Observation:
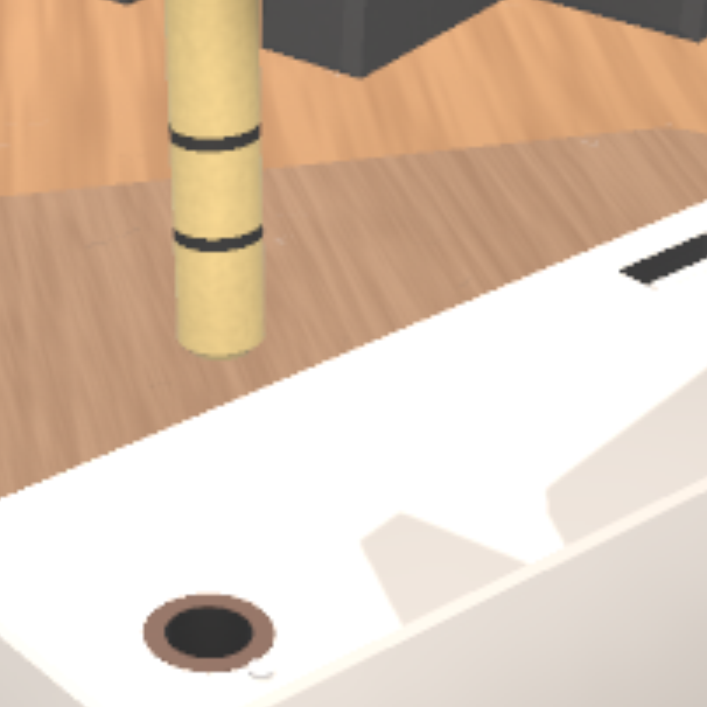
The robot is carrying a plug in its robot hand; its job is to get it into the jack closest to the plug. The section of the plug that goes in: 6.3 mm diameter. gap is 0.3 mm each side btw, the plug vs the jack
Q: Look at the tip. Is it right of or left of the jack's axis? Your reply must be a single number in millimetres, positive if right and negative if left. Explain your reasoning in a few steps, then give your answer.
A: Tip at (221, 347), jack at (208, 632)
Gap along the axis ≈ 23.8 mm
Pushed straight in, it lands at (219, 609)
Its miss has a component of 11.0 px right
Scale that way ≈ 12.91 px/mm
Offset = 11.0 / 12.91 = 0.9 mm
Final answer: 0.9
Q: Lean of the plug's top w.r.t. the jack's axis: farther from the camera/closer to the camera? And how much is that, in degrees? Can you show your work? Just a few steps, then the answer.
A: Tip at (221, 347)
20 mm back along its center line: (213, 87)
If it were straight, that would be at (223, 93)
The difference has a component of 7.4 px farther from the camera
At about 5.99 px/mm, that's 7.4 / 5.99 = 1.2 mm
Its top leans asin(1.2 / 20) = 3° that way, so its tip points closer to the camera
Final answer: 3° farther
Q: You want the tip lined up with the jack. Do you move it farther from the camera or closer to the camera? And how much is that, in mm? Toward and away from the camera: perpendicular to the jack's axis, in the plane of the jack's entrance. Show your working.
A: Tip at (221, 347), jack at (208, 632)
Gap along the axis ≈ 23.8 mm
Pushed straight in, it lands at (219, 609)
Its miss has a component of 23.6 px farther from the camera
Scale that way ≈ 7.6 px/mm
Offset = 23.6 / 7.6 = 3.1 mm
Final answer: 3.1 mm closer
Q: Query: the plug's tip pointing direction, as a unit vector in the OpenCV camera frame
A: [0.10, 0.86, 0.50]
